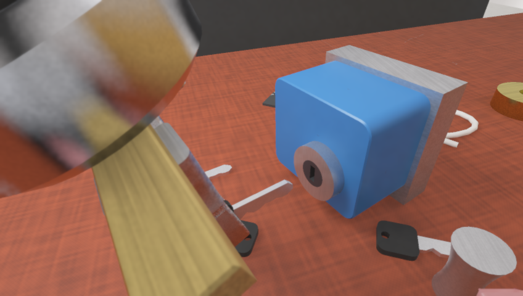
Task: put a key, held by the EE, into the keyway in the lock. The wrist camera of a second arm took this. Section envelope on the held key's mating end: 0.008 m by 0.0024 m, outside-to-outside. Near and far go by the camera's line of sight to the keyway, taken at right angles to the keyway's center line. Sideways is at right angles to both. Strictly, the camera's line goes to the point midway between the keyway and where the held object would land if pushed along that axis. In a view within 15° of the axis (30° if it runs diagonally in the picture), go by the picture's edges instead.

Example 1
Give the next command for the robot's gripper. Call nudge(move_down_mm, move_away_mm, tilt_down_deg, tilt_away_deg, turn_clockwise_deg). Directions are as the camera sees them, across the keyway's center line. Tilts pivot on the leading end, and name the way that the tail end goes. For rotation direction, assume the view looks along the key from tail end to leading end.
nudge(-0.2, 0.2, 0, 0, 0)

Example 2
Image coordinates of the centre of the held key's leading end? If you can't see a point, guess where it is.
(291, 184)

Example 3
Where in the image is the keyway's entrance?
(312, 173)

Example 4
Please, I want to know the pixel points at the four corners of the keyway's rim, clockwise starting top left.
(310, 164), (315, 168), (313, 182), (309, 178)

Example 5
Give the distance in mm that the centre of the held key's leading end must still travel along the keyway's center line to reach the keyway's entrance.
13.0 mm

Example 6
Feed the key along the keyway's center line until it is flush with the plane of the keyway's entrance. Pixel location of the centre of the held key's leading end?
(312, 173)

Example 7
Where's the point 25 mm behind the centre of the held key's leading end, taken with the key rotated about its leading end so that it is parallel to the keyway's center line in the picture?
(244, 208)
